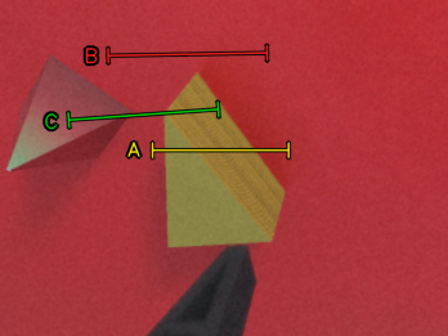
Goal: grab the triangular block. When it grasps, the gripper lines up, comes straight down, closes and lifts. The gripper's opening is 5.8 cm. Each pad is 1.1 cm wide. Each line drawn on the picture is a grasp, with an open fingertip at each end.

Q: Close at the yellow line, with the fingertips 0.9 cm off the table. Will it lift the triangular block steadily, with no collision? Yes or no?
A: Yes
